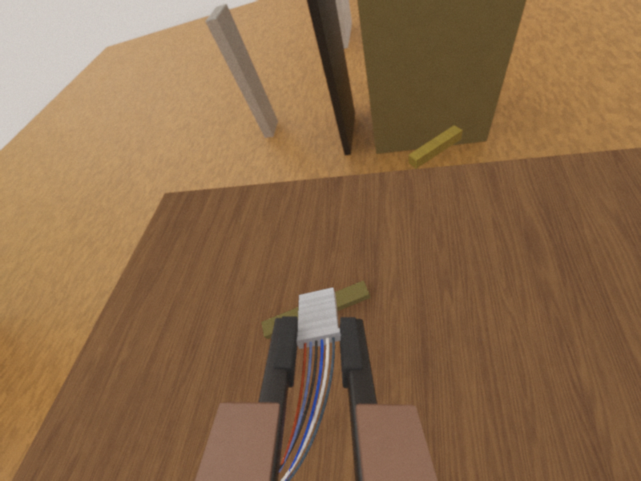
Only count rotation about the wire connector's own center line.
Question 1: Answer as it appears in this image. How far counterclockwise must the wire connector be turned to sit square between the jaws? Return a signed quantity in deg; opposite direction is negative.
-15
